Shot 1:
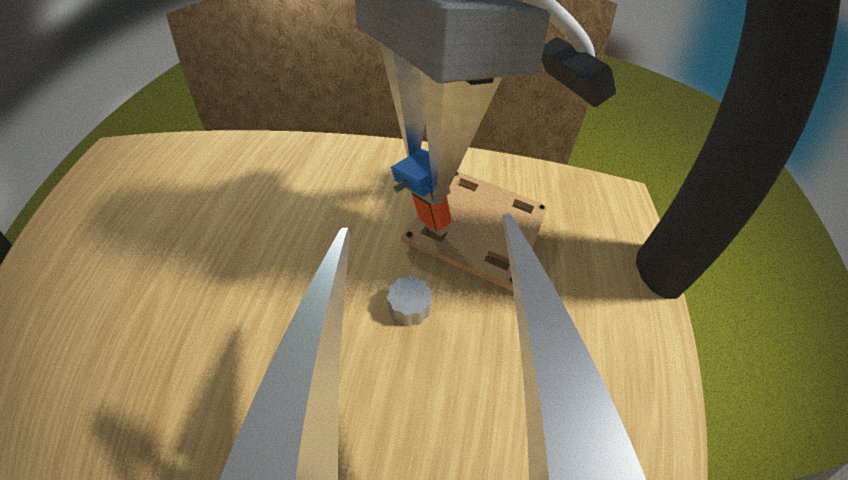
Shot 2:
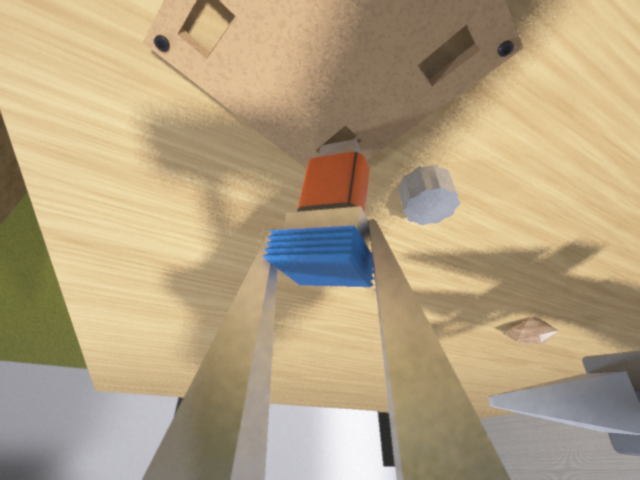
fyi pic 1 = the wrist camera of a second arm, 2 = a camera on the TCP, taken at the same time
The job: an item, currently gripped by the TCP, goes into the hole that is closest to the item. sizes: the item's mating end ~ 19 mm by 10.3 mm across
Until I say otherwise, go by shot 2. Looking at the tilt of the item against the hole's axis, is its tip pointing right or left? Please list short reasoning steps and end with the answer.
Tip at (341, 149)
50 mm back along its center line: (326, 236)
If it were straight, that would be at (347, 225)
The difference has a component of 22.5 px left
At about 2.37 px/mm, that's 22.5 / 2.37 = 9.5 mm
Its rear end leans asin(9.5 / 50) = 11° that way, so its tip points right
Answer: right

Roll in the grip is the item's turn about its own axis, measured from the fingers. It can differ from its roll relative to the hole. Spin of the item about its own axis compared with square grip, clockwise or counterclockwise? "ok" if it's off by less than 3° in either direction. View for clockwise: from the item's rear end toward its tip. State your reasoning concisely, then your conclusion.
Across its tip, its midline runs from (325, 152) to (358, 146)
Square in the fingers, that would run from (324, 148) to (359, 149)
So it's rolled about 15° counterclockwise
Answer: counterclockwise

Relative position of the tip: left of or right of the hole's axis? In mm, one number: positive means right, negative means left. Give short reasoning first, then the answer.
Tip at (341, 149), hole at (337, 145)
Gap along the axis ≈ 6.4 mm
Pushed straight in, it lands at (341, 141)
Its miss has a component of 3.6 px right
Scale that way ≈ 1.92 px/mm
Offset = 3.6 / 1.92 = 1.9 mm
Answer: +1.9

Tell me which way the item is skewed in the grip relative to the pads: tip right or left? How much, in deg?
right, 11°

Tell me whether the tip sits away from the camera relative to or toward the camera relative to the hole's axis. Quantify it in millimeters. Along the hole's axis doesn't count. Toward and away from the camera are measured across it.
toward, 2.4 mm

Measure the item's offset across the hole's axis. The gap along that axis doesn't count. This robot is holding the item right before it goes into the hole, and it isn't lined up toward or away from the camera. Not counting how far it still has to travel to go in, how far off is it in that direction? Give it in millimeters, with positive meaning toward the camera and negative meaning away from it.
+2.4 mm

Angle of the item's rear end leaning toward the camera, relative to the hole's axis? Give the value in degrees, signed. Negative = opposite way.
-10

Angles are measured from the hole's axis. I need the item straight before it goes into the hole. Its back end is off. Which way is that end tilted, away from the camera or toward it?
Away from the camera.

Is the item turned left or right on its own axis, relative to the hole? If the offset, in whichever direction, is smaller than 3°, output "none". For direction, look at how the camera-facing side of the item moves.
right
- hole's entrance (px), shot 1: (433, 232)
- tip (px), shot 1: (437, 228)
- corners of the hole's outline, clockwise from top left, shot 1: (426, 223), (447, 232), (441, 242), (419, 233)
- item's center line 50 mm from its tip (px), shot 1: (425, 182)
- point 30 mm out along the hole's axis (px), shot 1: (435, 209)
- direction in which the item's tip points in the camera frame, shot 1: [0.21, 0.69, 0.69]
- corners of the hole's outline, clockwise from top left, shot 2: (315, 150), (345, 125), (361, 140), (331, 164)
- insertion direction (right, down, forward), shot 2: [-0.01, -0.80, 0.60]
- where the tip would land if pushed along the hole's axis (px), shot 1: (437, 233)
